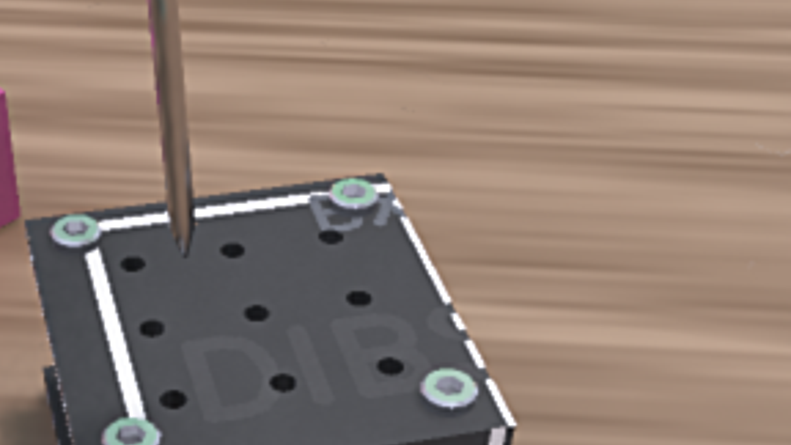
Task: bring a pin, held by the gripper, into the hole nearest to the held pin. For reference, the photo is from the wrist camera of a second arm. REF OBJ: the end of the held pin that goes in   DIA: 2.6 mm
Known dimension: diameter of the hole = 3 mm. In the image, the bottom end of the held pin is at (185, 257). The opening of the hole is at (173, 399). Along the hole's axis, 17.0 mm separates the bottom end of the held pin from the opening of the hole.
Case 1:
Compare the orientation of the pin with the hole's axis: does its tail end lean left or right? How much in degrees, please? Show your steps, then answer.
Tip at (185, 257)
20 mm back along its center line: (168, 71)
If it were straight, that would be at (180, 68)
The difference has a component of 11.6 px left
At about 11.54 px/mm, that's 11.6 / 11.54 = 1.0 mm
Its tail end leans asin(1.0 / 20) = 3° that way, so its tip points right
So: Left, 3°
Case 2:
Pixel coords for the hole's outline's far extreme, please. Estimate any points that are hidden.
(173, 390)
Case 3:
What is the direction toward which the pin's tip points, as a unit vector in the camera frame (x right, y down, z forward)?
[0.05, 0.64, 0.77]
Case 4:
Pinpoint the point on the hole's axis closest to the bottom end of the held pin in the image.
(168, 267)
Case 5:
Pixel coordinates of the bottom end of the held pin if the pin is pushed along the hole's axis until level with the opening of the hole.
(188, 388)
